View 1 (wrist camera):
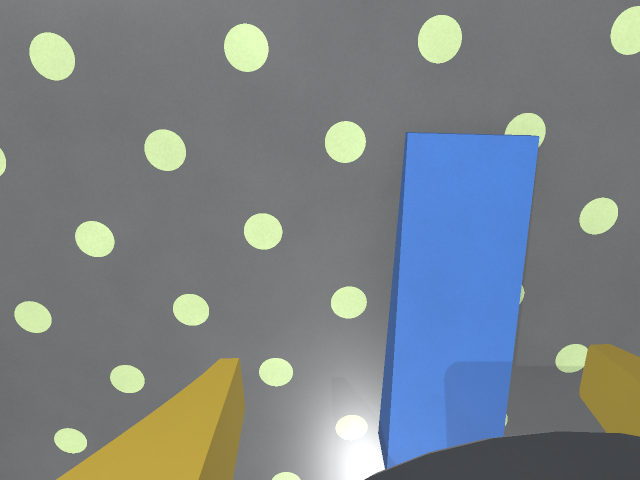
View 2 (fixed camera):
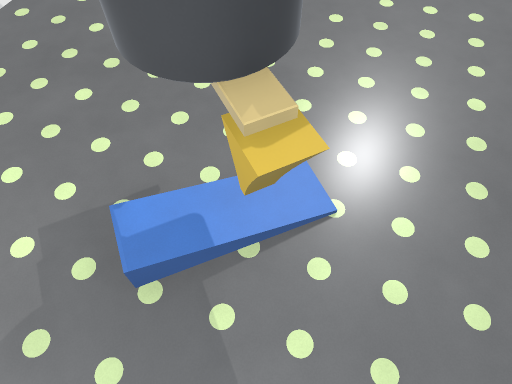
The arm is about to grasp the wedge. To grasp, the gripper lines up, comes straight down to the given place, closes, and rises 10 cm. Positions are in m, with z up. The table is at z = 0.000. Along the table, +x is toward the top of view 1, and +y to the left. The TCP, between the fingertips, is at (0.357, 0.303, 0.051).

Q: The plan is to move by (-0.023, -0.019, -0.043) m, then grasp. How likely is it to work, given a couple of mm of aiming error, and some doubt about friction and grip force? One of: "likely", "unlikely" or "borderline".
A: likely
